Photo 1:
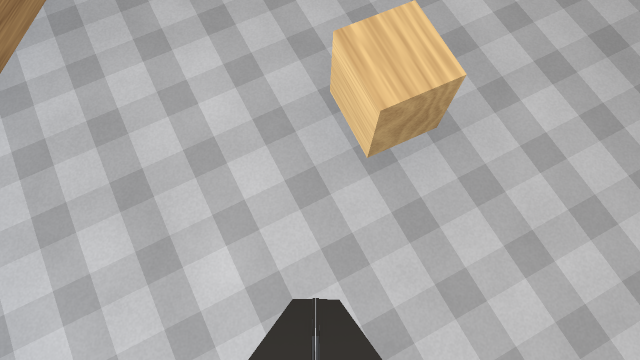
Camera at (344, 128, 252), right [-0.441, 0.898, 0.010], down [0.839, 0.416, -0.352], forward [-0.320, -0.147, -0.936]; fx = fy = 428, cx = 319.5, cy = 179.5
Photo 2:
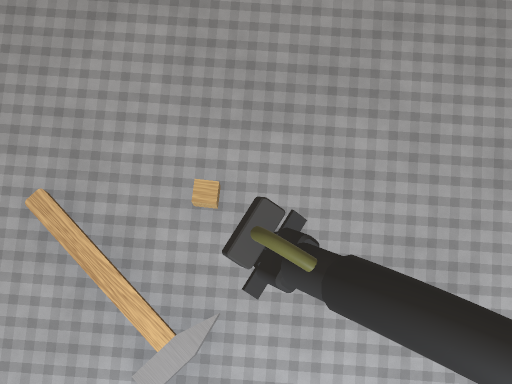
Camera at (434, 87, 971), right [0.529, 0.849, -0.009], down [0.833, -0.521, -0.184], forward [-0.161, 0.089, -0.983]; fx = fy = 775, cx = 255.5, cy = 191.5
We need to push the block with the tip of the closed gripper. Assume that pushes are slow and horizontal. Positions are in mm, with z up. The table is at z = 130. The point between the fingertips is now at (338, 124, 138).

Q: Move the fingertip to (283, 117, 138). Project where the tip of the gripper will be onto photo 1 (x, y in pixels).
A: (376, 127)

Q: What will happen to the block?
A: It slides along with almost no turn.
